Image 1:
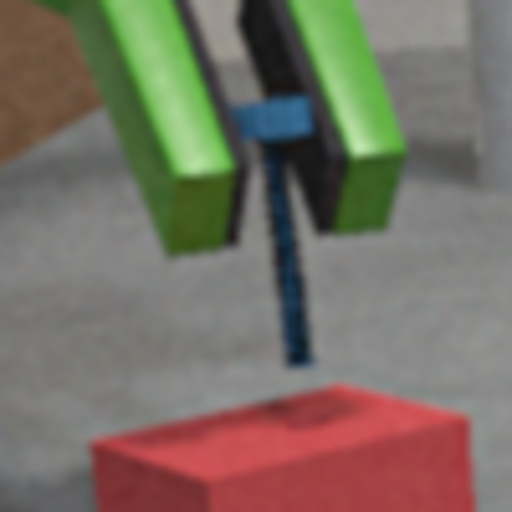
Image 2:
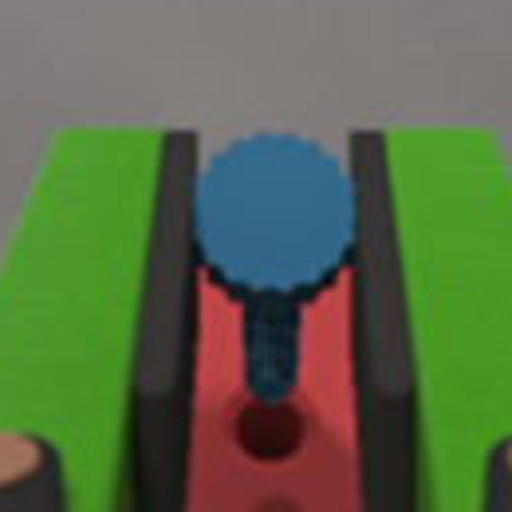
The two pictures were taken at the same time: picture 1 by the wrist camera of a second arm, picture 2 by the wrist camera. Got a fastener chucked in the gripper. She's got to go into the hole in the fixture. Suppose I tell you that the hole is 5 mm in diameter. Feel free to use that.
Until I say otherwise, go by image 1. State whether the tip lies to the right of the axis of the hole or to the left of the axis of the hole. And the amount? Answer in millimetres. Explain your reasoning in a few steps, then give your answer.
Tip at [300, 367], hole at [304, 421]
Gap along the axis ≈ 6.6 mm
Pushed straight in, it lands at [305, 423]
Its miss has a component of 0.9 px right
Scale that way ≈ 8.63 px/mm
Offset = 0.9 / 8.63 = 0.1 mm
So: 0.1 mm right
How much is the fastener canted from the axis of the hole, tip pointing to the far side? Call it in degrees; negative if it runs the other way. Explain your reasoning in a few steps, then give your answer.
If it were straight, the fastener would be seen about 78° from end-on
It's seen about 84° from end-on
Its tail end leans 84 - 78 = 6° to the far side, so its tip points to the near side
So: -6
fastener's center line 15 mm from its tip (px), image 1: [283, 236]
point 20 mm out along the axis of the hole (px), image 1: [289, 250]
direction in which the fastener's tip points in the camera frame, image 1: [0.11, 0.97, 0.23]
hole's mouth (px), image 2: [269, 423]
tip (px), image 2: [270, 375]
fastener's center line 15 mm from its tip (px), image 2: [272, 299]
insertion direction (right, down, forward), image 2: [0.00, 0.63, 0.78]
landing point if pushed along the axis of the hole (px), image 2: [270, 415]
